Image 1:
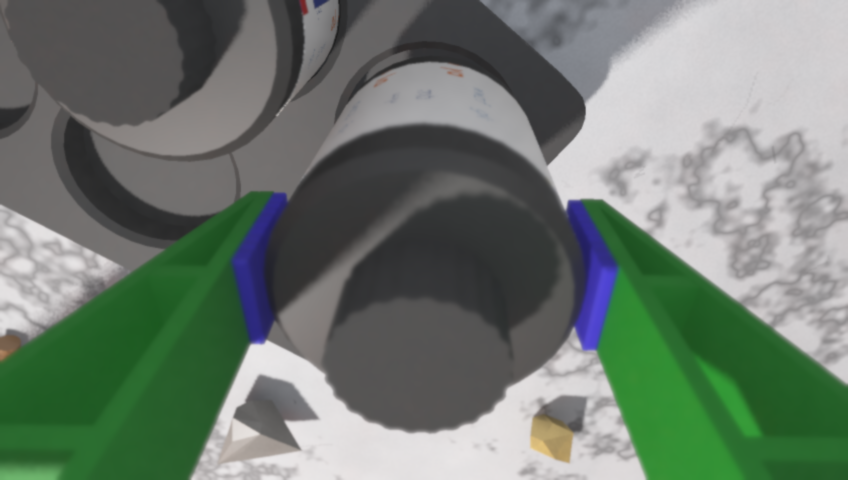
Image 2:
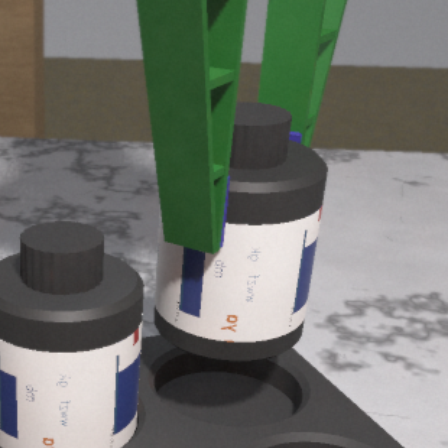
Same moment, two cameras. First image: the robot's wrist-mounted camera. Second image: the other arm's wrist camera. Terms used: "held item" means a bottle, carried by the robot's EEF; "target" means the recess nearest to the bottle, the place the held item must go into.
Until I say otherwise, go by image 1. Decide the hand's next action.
Shift the bottle 2 mm to the left and 3 mm away from the viewer. Then slide it straight in.
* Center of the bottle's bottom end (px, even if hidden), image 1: (434, 154)
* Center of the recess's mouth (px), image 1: (427, 140)
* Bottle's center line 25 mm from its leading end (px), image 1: (430, 204)
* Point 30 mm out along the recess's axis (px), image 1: (426, 189)
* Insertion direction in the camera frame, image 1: [0.00, -0.51, 0.86]
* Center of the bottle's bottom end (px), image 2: (226, 326)
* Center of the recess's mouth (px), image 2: (228, 380)
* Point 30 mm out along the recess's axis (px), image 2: (237, 296)
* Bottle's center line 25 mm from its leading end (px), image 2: (234, 254)
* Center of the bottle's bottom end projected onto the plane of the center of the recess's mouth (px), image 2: (221, 375)
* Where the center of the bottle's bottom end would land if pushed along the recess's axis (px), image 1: (434, 129)

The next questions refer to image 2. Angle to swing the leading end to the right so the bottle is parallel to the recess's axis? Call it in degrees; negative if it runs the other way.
0

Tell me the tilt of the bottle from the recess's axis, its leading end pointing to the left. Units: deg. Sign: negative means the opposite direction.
0
